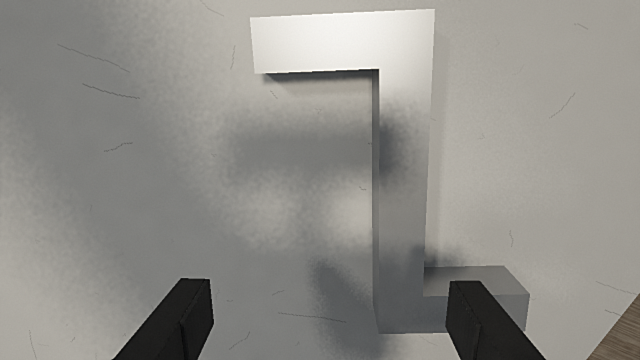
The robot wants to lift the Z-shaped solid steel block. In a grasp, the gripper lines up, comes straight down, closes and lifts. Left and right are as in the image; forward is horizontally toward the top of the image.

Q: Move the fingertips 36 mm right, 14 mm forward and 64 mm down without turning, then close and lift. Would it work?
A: Yes.

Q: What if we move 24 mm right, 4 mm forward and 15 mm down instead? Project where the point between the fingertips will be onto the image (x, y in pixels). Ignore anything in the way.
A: (398, 268)

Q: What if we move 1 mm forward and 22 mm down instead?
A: (328, 264)
